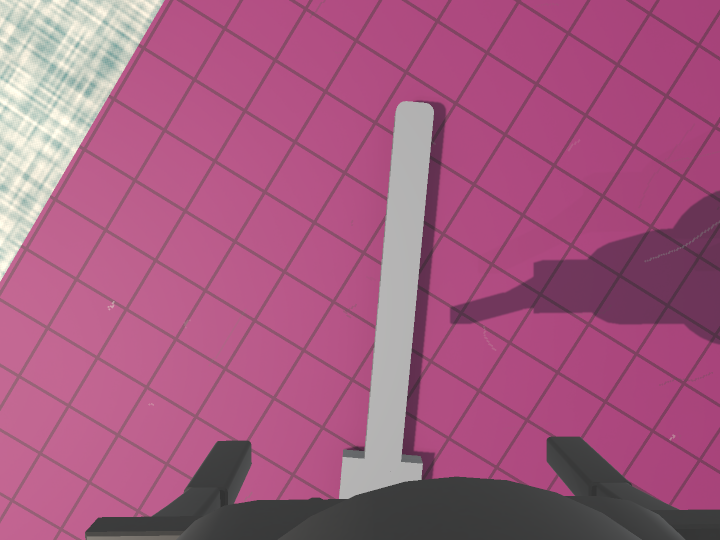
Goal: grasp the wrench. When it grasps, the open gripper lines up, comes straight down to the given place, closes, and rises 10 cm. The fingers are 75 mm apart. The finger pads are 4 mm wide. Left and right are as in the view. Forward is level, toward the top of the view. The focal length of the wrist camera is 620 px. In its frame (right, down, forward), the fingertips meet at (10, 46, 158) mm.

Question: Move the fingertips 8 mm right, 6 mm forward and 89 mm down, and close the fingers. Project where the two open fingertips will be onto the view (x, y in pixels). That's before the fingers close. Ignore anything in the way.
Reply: (310, 359) and (499, 357)

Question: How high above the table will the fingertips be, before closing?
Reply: 19 mm

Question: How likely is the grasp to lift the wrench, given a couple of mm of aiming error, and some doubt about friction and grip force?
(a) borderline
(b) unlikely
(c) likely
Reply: b

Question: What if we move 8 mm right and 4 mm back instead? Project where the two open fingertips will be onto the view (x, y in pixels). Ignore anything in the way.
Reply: (282, 469) and (576, 466)

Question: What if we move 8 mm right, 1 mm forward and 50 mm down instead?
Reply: (300, 398) and (524, 395)

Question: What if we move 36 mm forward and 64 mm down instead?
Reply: (281, 290) and (492, 288)
